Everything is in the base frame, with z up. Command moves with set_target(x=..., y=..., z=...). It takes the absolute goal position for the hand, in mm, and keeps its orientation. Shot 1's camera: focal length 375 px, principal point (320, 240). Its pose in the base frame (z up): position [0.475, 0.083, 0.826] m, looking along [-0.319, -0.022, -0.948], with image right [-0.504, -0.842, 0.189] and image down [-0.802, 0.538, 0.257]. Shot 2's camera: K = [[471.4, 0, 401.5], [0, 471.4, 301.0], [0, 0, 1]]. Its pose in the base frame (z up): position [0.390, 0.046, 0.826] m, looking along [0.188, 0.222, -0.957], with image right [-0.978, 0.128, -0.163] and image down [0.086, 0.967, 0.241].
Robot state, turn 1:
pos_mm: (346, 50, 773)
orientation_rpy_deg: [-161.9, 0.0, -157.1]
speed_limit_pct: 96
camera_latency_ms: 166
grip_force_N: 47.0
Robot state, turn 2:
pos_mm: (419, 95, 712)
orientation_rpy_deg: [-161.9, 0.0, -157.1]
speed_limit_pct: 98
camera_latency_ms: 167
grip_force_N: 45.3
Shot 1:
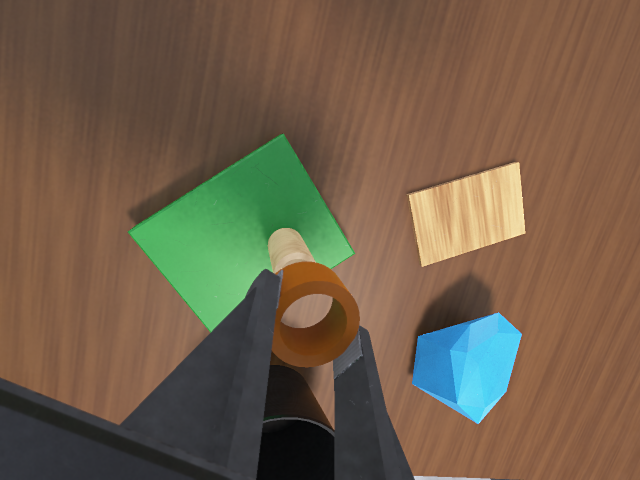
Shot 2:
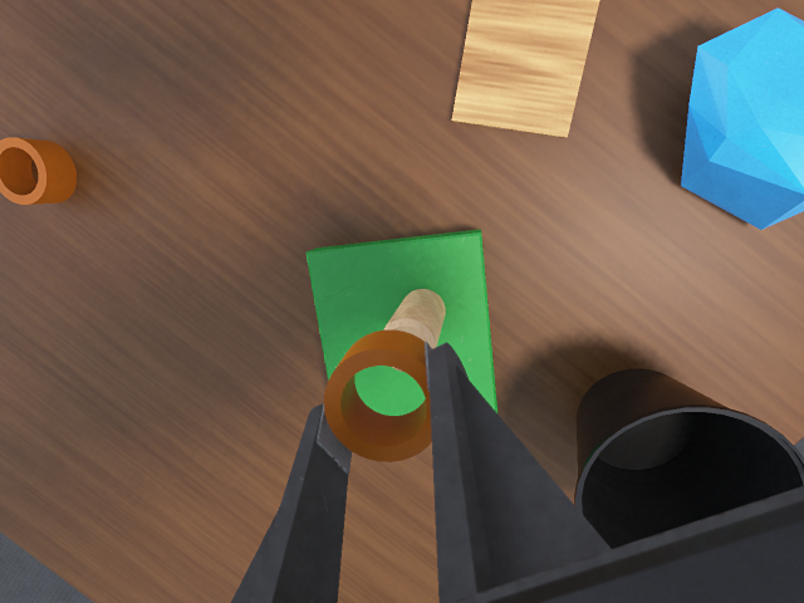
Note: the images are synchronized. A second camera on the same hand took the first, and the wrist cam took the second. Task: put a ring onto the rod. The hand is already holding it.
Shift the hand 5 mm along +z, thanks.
set_target(x=419, y=95, z=717)
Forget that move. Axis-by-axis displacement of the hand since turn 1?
(73, 45, -61)
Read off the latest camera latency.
167 ms
